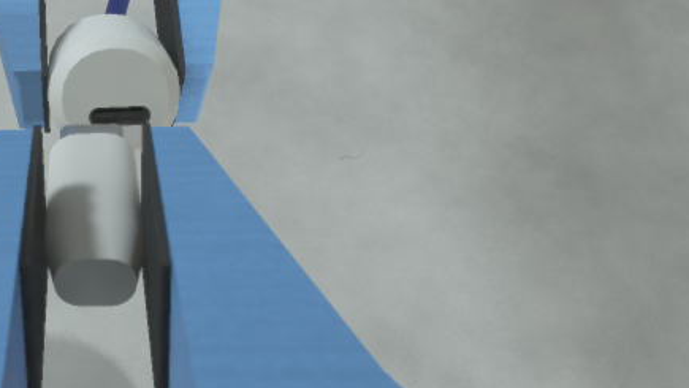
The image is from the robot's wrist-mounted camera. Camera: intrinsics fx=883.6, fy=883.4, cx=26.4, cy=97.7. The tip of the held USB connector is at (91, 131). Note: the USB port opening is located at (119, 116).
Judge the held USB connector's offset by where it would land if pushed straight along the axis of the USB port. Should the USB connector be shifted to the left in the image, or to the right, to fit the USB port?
It should be shifted to the right.

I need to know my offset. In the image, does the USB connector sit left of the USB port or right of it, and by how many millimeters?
Left of it, 4.1 mm

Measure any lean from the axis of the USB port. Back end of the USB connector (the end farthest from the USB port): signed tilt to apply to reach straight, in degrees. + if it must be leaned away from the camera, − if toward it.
-9°

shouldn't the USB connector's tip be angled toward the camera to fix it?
no

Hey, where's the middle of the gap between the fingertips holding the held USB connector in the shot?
(93, 194)

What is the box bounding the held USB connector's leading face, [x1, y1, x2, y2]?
[60, 122, 123, 140]

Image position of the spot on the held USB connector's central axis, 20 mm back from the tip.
(93, 215)

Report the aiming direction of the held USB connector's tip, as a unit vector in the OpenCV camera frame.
[0.06, -0.43, 0.90]

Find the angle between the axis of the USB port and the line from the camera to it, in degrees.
17°

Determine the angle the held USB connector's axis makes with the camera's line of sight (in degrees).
28°

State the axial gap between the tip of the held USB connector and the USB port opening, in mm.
5.9 mm

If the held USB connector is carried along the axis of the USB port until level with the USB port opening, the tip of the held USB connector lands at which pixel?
(89, 118)
